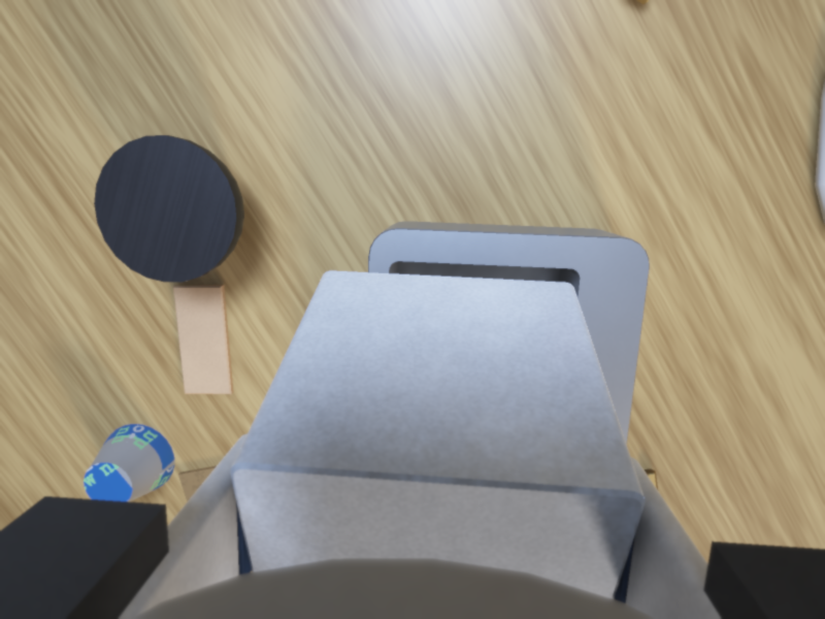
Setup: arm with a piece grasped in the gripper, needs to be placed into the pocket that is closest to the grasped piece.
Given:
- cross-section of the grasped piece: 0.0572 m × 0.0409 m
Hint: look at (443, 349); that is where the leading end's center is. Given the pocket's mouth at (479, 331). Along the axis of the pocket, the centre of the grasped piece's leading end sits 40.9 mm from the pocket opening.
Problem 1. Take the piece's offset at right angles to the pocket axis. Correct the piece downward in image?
Yes
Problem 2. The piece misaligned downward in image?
No
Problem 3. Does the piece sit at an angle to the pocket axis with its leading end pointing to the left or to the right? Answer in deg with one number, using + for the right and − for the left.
+1
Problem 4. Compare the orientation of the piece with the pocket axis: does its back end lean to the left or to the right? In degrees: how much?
1 degree left
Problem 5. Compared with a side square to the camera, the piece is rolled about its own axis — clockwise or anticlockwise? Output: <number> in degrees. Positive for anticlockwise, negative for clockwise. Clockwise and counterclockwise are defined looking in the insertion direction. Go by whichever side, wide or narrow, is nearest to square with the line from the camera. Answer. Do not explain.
+1
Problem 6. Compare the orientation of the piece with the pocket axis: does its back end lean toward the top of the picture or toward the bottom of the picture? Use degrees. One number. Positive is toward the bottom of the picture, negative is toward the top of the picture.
+18
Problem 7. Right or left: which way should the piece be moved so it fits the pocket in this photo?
right
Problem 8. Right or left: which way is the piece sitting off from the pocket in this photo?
left
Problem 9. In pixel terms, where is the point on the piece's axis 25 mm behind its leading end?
(438, 419)
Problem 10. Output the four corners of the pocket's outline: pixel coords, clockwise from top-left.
(389, 260), (580, 269), (567, 399), (385, 389)
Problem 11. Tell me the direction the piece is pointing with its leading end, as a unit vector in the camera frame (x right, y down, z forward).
[0.08, -0.51, 0.85]
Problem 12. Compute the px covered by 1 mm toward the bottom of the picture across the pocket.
3.1
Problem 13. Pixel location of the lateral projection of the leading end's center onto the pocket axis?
(489, 373)
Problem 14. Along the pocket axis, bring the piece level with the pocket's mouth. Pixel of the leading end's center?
(444, 312)
